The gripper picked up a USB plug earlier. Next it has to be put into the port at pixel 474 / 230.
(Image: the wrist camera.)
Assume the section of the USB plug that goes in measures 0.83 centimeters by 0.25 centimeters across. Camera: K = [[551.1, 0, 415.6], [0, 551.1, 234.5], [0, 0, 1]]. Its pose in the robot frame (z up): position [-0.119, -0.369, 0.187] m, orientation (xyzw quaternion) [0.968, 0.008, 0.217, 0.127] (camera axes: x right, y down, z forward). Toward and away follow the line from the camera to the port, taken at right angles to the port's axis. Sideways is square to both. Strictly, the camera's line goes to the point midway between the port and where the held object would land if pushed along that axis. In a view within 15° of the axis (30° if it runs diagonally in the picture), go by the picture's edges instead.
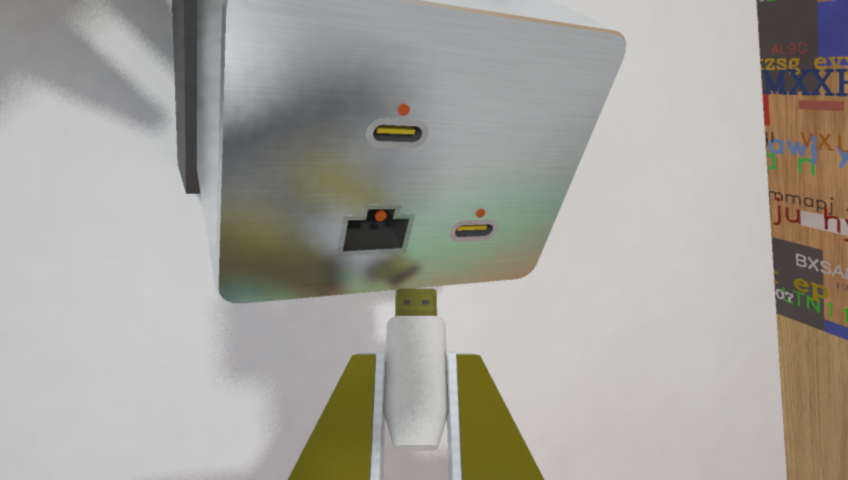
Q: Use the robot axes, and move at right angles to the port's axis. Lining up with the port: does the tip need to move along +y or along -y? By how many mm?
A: +y, 11.7 mm
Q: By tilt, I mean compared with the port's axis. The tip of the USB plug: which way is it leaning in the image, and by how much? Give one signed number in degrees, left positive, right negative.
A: -25°
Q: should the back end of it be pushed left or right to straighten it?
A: right
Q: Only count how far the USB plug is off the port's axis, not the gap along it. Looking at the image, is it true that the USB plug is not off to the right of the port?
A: Yes
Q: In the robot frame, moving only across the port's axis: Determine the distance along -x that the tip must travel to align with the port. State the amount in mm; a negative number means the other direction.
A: -10.9
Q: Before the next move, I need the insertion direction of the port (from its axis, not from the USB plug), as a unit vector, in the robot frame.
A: [0.00, 0.36, -0.93]
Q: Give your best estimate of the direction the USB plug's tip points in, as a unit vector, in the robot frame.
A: [0.29, 0.62, -0.73]
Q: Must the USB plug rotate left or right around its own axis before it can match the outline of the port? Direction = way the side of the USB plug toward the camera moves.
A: right
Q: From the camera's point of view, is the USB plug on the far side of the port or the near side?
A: The far side
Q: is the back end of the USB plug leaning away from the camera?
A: yes
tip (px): (416, 290)
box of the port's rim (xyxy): [454, 224, 493, 237]
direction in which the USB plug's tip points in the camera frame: [0.00, -0.79, 0.61]
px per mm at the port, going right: 5.0
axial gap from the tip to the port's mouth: 2.6 mm
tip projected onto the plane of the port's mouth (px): (411, 282)
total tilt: 26 degrees
